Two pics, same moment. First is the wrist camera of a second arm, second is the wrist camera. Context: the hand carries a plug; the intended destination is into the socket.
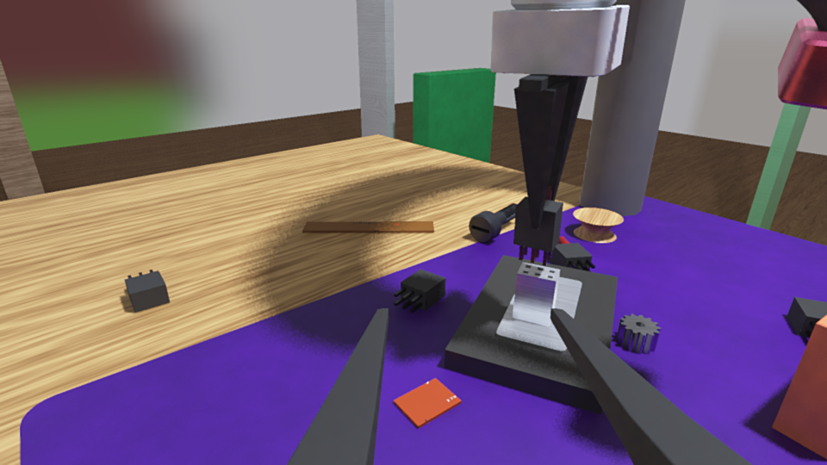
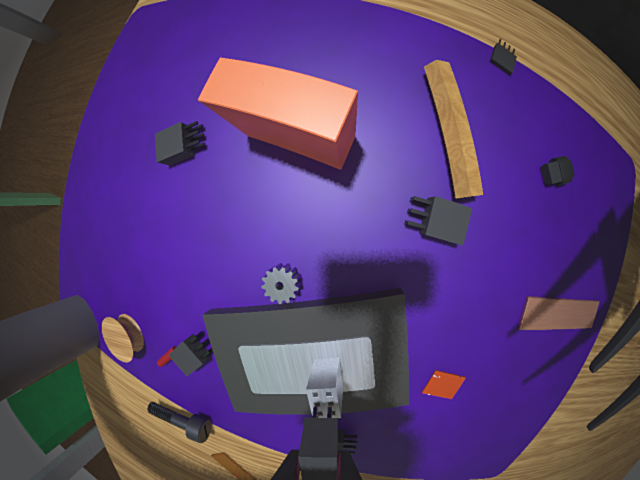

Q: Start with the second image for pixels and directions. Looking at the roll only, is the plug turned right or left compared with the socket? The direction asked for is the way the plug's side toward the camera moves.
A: Right
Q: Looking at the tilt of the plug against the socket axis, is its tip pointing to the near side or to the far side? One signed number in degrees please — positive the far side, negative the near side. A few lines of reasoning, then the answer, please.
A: Tip at [323, 417]
30 mm back along its center line: [320, 456]
If it were straight, that would be at [316, 455]
The difference has a component of 0.2 px to the far side
At about 1.09 px/mm, that's 0.2 / 1.09 = 0.2 mm
Its tail end leans asin(0.2 / 30) = 0° that way
So: 0
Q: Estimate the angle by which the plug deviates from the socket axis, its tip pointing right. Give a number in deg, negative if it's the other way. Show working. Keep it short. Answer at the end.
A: Tip at [323, 417]
30 mm back along its center line: [320, 456]
If it were straight, that would be at [316, 455]
The difference has a component of 3.4 px right
At about 2.04 px/mm, that's 3.4 / 2.04 = 1.7 mm
Its tail end leans asin(1.7 / 30) = 3° that way, so its tip points left
So: -3
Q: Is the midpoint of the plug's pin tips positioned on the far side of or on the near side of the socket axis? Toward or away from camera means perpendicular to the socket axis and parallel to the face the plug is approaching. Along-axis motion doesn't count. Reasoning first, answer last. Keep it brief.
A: The second image: tip at [323, 417], socket at [323, 404]
The first image: tip at [534, 259], socket at [538, 271]
Let g be the gap along the axis, d the offset away from the second image's camera, and s the offset to the right in the second image
s ≈ 0.8 mm
In the second image it looks 8.1 mm out along the axis: 0.67 g + 0.74 d = 8.1
In the first image it looks -3.6 mm across the axis (right is positive): -0.93 d - 0.38 s = -3.6
Solving: g = 8.2 mm, d = 3.5 mm
So: Far side
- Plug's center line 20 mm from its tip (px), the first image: [537, 232]
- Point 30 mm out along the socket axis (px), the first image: [544, 230]
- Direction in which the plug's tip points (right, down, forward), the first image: [0.04, 0.90, 0.44]
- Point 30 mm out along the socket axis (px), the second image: [317, 440]
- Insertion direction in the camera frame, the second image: [0.13, -0.09, 0.99]
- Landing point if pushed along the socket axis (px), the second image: [324, 408]
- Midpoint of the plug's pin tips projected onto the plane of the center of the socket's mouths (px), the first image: [533, 270]
